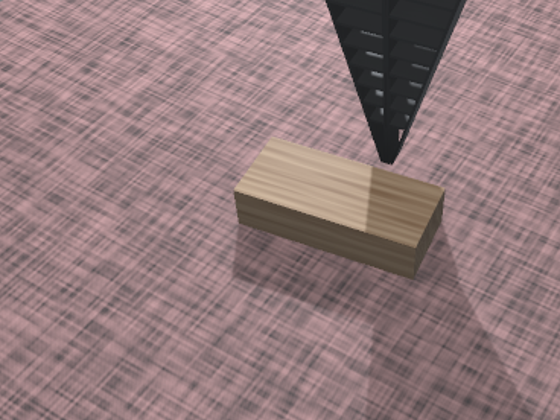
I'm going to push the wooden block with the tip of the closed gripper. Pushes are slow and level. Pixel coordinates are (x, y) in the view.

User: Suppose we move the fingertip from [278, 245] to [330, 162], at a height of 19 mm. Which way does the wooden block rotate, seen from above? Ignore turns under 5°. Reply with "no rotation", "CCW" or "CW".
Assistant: CW

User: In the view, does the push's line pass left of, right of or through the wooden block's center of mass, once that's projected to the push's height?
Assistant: Left of it

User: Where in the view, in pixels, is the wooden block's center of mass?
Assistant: [340, 205]

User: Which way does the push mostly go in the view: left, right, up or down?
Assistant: up
